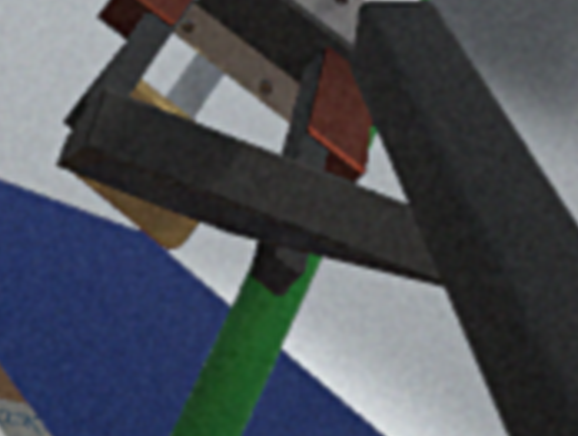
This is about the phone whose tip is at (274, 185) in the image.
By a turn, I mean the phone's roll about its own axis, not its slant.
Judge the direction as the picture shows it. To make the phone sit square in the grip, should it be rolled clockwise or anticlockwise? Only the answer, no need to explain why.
clockwise
